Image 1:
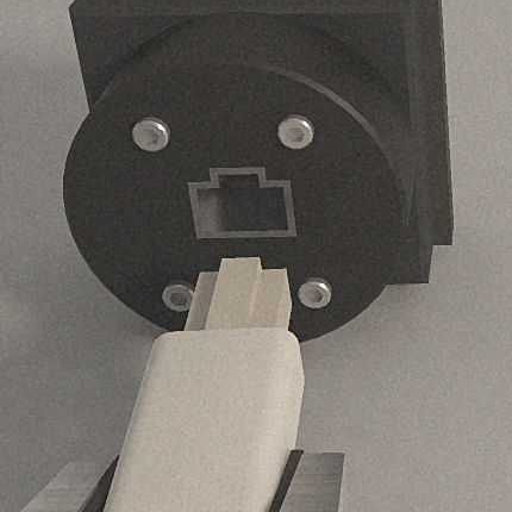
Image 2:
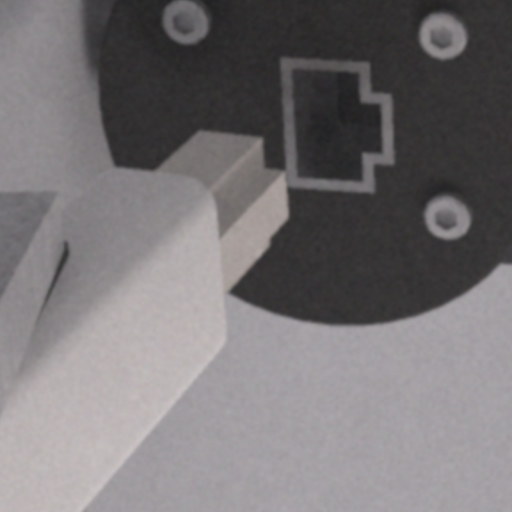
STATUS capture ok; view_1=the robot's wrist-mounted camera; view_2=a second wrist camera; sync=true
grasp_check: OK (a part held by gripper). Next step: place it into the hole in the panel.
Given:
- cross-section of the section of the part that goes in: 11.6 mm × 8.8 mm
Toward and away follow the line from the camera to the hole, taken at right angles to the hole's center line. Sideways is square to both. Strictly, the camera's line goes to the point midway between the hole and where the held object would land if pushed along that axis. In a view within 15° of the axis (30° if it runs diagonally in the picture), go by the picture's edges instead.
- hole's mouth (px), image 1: x=243, y=209
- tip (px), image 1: x=246, y=288
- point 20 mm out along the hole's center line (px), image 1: x=213, y=286
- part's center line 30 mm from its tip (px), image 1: x=211, y=447
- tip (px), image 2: x=235, y=187
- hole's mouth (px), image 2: x=327, y=125
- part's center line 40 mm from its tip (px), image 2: x=12, y=411
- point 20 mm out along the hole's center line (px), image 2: x=263, y=207
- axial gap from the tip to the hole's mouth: 11.8 mm
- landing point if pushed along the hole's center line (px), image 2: x=275, y=140
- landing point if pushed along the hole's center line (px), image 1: x=262, y=243
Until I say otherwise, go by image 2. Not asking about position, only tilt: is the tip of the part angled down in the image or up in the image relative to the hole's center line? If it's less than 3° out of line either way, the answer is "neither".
neither
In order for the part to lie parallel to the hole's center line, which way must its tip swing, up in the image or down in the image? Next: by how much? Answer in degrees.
down, 2°
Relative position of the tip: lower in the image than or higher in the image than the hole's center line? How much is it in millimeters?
lower, 2.0 mm
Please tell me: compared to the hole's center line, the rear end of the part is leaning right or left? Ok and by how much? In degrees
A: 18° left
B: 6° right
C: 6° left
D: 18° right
C
